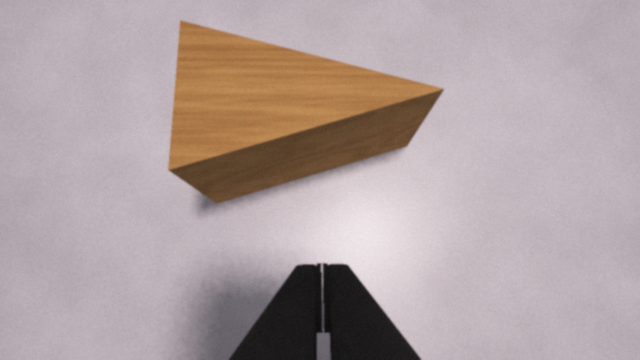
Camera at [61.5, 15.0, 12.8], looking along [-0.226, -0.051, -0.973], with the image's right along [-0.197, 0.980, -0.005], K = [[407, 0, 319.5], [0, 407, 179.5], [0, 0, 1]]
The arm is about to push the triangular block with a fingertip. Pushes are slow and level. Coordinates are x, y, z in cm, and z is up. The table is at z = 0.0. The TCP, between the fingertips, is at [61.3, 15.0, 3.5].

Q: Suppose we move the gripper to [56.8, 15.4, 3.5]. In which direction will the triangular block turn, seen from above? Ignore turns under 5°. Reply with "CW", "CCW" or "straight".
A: CCW

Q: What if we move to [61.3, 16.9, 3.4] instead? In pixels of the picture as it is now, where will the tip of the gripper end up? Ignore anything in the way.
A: [408, 288]

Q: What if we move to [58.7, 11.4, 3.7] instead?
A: [197, 126]

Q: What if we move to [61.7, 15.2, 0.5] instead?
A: [329, 287]
